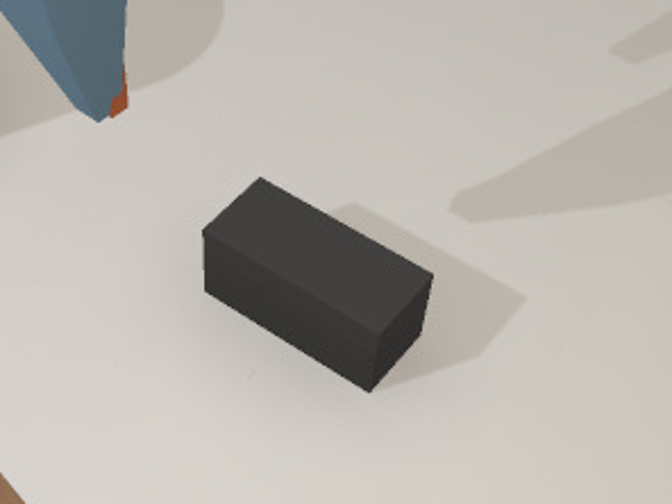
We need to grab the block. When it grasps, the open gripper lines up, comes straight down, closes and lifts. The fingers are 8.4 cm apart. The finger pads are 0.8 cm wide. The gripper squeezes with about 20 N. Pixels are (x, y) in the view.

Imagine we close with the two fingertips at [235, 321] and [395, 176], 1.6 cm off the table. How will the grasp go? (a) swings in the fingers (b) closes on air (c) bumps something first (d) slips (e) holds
e
